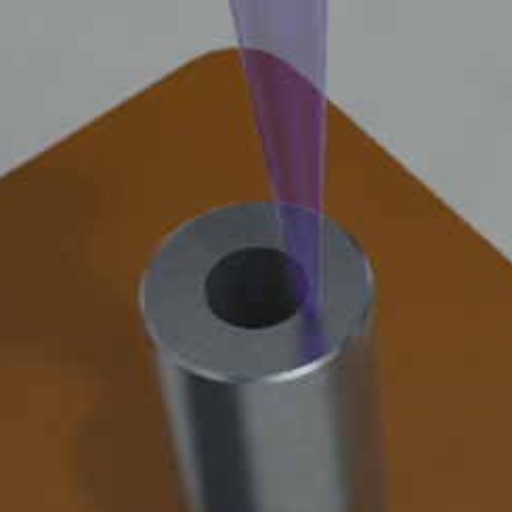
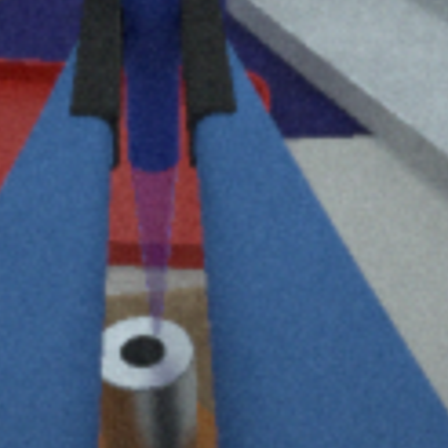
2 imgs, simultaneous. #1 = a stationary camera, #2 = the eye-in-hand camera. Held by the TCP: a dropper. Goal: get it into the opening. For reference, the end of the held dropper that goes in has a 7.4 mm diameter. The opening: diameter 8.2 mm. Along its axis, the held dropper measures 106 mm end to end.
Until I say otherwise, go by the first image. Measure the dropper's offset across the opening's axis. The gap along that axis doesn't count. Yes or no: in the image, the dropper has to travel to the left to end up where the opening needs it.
Yes

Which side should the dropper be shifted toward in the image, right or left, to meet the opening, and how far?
Left, 4 mm

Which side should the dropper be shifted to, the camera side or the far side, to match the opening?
The far side, 3 mm.

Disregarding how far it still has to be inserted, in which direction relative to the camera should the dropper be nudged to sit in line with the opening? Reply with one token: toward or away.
away

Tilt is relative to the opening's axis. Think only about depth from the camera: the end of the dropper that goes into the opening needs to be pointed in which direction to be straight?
Toward the camera

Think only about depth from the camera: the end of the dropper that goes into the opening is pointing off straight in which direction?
Away from the camera
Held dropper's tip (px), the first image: (309, 311)
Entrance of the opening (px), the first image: (256, 287)
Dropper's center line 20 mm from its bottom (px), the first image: (293, 147)
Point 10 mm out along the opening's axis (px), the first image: (246, 204)
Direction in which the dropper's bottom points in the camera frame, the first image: [-0.01, 0.53, 0.85]
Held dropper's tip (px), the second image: (156, 333)
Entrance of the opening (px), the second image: (142, 351)
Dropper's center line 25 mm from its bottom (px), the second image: (155, 234)
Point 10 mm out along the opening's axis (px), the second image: (139, 314)
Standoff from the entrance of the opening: 0 mm
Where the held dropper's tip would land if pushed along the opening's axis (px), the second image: (156, 333)
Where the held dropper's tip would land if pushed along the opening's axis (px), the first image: (309, 313)

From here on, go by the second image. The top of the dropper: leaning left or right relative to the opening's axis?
Right

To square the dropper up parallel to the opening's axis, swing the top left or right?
Left
